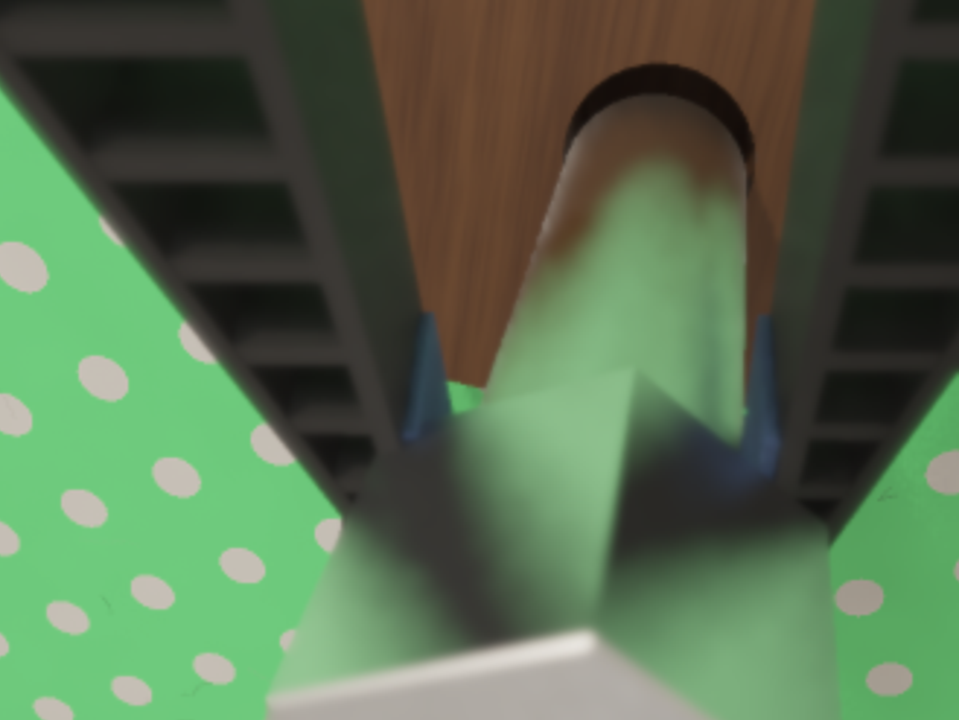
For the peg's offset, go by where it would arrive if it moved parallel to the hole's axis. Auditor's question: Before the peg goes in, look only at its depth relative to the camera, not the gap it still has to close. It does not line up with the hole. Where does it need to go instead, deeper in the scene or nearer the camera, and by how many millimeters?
Nearer the camera, 3 mm
